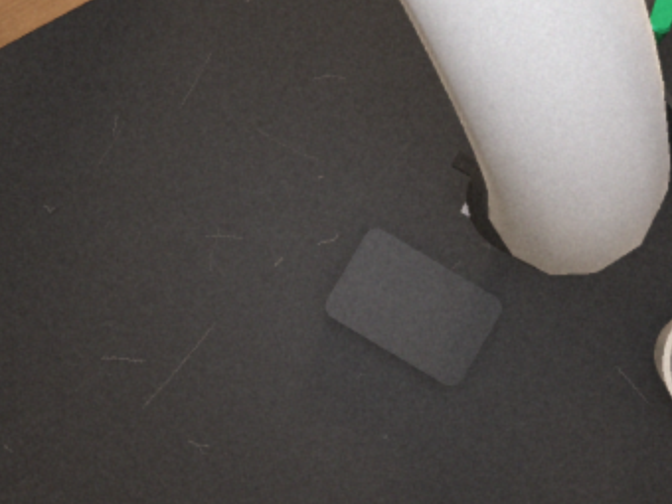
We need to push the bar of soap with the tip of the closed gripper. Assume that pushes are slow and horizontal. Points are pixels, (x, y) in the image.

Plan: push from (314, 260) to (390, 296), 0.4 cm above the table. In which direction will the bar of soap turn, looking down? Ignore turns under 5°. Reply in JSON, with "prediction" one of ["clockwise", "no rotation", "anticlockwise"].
{"prediction": "no rotation"}
